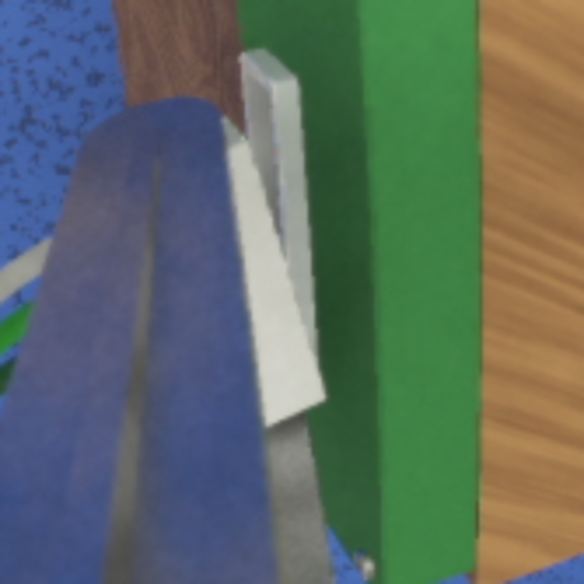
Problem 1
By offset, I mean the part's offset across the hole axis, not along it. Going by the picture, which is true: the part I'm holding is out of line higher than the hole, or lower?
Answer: lower
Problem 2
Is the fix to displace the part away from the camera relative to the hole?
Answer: Yes
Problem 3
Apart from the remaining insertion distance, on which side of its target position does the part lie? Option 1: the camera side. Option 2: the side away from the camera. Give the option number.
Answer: 1
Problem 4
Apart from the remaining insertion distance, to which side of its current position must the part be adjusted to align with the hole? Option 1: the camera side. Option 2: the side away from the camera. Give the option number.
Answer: 2
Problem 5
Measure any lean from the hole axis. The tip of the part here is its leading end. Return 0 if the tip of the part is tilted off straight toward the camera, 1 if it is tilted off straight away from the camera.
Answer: 0
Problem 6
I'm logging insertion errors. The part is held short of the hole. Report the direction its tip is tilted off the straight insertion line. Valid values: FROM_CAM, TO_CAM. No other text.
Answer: TO_CAM
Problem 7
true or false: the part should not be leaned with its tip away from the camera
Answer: false
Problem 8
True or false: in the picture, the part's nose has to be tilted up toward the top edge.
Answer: False
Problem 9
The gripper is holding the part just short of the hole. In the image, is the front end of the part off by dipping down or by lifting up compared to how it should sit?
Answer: up
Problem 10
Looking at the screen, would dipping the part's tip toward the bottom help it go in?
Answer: Yes
